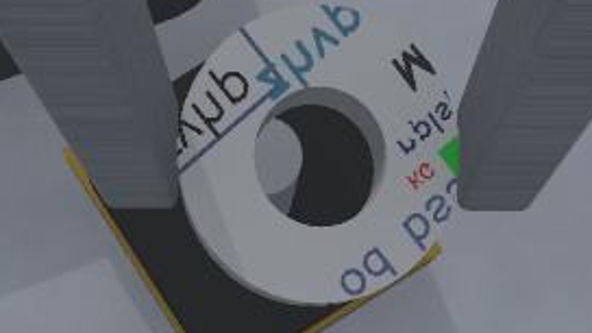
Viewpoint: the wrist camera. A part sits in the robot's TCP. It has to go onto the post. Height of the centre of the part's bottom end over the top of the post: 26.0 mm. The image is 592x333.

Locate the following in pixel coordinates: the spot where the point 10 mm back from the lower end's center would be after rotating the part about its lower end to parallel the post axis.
x=317, y=152

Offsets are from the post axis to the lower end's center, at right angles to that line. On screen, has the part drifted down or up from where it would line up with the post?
Down

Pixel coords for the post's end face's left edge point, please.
x=226, y=154

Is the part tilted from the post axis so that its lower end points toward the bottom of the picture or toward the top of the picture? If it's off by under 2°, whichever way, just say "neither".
Up

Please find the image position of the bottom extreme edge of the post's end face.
x=264, y=194

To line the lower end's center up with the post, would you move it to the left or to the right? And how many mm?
Left, 7 mm

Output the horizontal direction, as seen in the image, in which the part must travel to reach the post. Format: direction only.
left

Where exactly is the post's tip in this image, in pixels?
x=264, y=155

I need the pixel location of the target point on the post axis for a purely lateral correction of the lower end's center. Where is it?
x=270, y=108

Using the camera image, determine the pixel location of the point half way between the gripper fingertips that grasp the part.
x=317, y=156

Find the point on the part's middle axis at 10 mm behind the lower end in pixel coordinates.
x=319, y=158

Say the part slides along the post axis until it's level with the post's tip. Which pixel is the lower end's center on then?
x=300, y=208

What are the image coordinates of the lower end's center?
x=312, y=170

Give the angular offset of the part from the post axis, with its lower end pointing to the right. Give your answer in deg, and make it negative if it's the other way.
-2
